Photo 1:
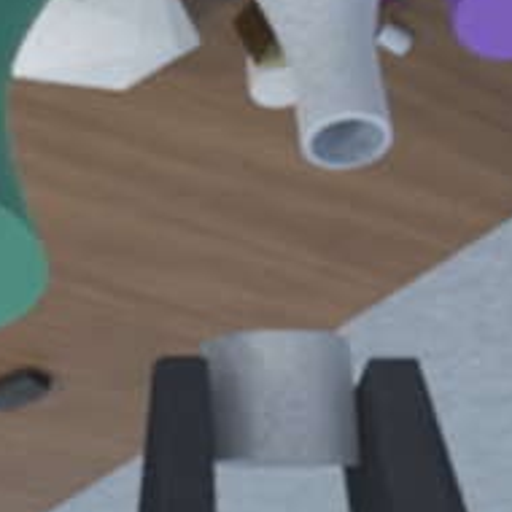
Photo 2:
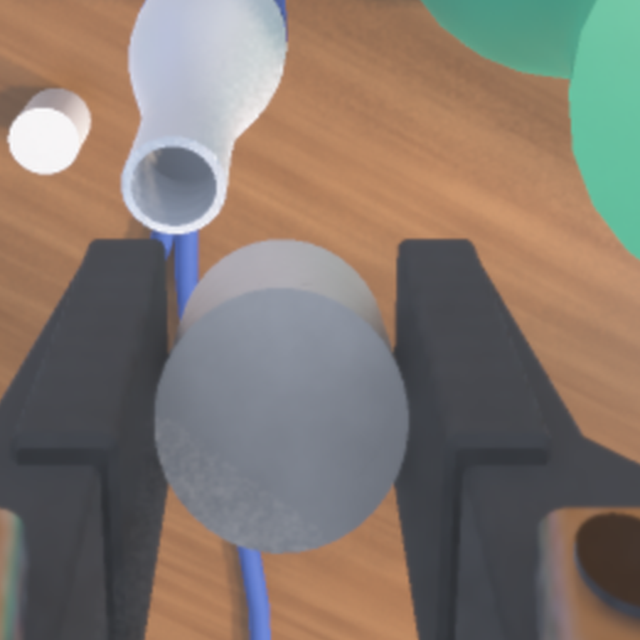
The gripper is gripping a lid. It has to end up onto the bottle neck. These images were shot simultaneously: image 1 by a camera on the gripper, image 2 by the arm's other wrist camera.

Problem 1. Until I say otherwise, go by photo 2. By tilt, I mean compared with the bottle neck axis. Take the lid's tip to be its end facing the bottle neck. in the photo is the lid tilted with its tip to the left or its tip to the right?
right
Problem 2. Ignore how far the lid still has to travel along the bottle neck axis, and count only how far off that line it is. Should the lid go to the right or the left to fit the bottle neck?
It should go to the left.
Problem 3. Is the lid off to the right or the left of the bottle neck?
It's off to the right.
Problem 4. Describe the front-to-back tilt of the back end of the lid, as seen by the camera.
Leaning toward the camera
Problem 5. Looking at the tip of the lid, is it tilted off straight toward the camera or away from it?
Away
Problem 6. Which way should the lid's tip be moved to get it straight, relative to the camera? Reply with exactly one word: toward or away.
toward
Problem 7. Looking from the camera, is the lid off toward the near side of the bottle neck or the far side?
Near side
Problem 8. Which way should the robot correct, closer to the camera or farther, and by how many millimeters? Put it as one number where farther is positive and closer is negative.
+2.4 mm
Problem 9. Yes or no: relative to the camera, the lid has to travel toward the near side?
No
